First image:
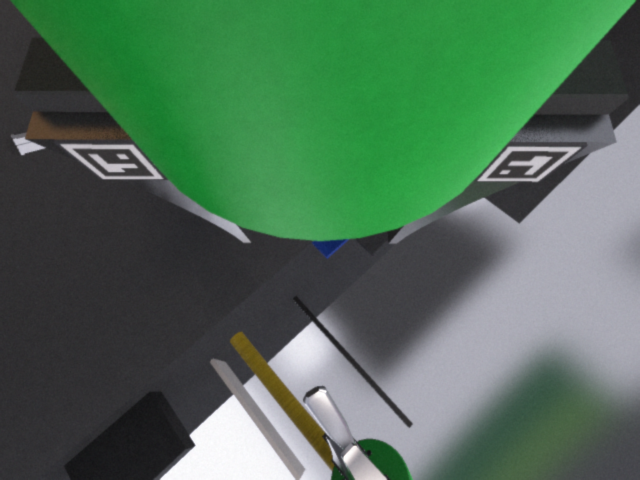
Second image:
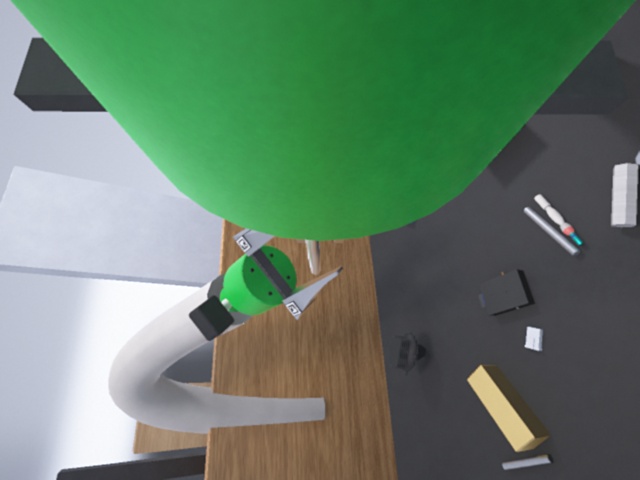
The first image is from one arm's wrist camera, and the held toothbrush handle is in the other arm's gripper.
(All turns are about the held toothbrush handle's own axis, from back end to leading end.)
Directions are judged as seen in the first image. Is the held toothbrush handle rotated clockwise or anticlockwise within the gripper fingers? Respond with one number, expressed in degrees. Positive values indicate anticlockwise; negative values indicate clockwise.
-15

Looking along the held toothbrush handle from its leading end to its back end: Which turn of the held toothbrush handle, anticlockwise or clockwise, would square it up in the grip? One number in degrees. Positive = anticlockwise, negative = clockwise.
15

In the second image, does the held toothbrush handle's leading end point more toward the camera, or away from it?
away

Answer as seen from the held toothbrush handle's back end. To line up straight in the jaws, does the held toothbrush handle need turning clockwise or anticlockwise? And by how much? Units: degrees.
clockwise, 15 degrees
